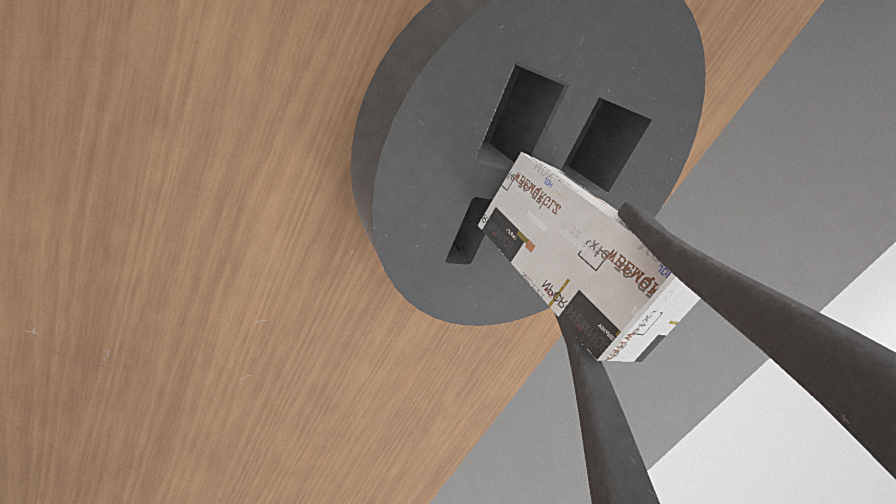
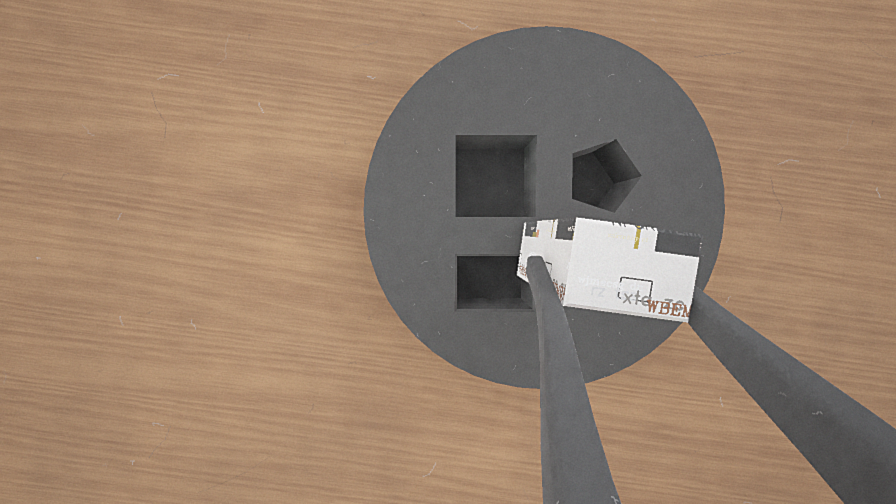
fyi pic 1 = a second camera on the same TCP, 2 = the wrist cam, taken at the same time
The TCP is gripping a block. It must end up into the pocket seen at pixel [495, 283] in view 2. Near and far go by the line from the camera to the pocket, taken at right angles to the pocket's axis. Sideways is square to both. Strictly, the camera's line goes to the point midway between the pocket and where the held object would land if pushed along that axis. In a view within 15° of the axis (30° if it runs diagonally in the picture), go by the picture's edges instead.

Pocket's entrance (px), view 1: (521,123)
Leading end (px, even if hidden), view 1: (517,196)
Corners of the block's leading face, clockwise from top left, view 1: (520,154), (555,170), (515,233), (479,222)
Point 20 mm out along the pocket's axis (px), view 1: (553,144)
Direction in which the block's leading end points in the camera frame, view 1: [-0.41, -0.57, 0.71]
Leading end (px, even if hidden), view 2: (557,253)
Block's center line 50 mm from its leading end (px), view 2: (599,262)
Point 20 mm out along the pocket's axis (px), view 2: (500,289)
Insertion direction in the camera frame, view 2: [0.00, -0.06, 1.00]
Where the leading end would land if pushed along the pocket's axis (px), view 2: (557,253)
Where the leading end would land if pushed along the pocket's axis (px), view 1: (516,195)

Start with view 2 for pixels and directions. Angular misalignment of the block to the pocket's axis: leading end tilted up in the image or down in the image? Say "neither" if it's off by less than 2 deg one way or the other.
neither

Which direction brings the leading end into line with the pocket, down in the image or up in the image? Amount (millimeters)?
Down, 13.4 mm

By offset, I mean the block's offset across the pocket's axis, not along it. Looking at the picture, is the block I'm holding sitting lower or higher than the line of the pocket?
higher

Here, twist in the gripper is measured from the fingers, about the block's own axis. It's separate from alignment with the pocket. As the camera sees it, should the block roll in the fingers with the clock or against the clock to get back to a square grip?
against the clock

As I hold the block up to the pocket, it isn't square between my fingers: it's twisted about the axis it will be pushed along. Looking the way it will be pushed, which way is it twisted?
Clockwise

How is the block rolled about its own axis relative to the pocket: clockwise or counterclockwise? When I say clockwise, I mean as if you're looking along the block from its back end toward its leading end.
Clockwise
